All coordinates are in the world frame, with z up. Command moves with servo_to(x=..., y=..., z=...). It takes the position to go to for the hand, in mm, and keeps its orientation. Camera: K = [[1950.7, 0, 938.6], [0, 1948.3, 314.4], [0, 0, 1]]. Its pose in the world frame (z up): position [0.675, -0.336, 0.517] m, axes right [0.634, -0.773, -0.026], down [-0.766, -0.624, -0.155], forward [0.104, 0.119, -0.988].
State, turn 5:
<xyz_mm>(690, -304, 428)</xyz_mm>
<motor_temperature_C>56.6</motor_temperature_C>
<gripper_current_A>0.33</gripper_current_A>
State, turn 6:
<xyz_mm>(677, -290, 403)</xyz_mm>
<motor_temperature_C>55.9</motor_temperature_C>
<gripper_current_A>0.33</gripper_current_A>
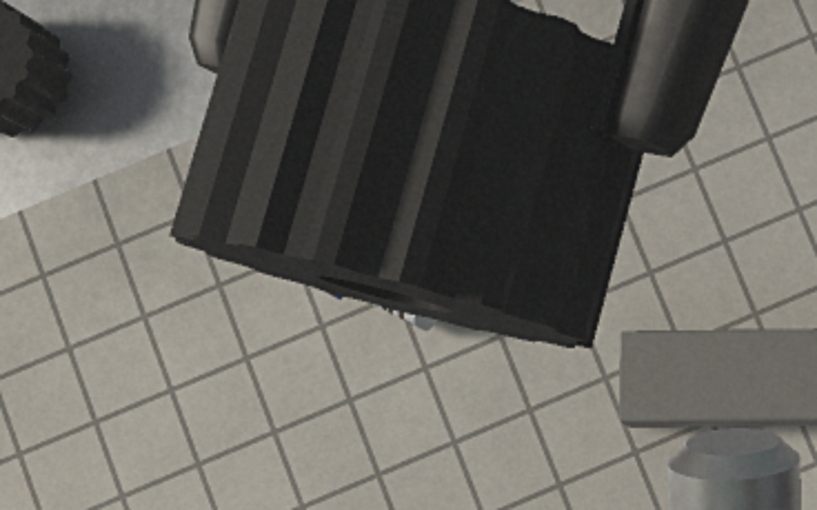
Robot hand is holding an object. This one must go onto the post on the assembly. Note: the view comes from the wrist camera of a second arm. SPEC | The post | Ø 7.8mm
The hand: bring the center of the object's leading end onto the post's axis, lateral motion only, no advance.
servo_to(x=689, y=-308, z=407)
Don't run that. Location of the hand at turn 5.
(690, -304, 428)
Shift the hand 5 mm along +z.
servo_to(x=677, y=-290, z=408)
